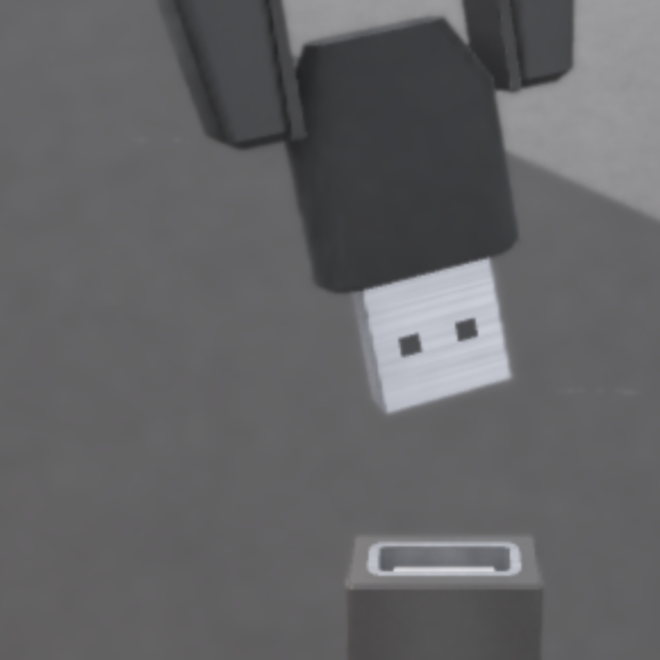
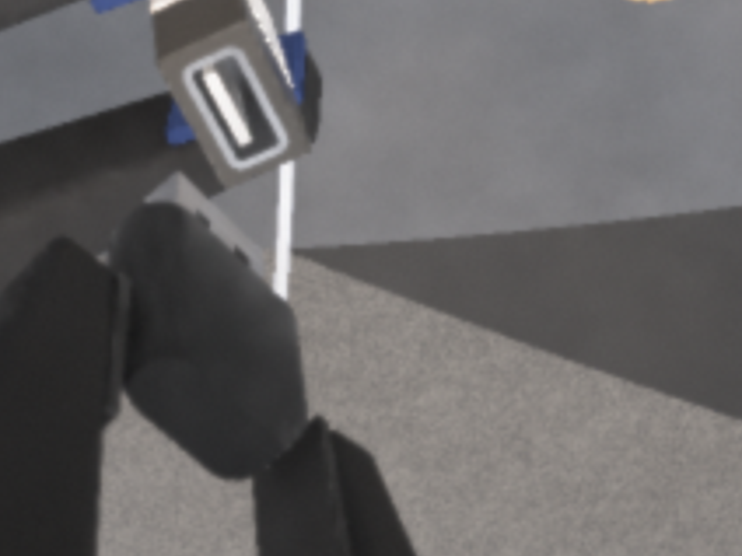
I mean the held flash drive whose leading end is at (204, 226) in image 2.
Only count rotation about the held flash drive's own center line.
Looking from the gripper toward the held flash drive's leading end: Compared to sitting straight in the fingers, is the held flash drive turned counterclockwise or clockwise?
Clockwise

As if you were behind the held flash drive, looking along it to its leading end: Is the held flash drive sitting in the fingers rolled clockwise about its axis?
Yes

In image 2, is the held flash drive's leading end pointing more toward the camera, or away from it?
Away

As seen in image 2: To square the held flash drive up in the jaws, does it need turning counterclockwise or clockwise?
Counterclockwise

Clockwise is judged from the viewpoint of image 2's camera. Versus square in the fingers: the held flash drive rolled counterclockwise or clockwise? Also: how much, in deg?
6° clockwise
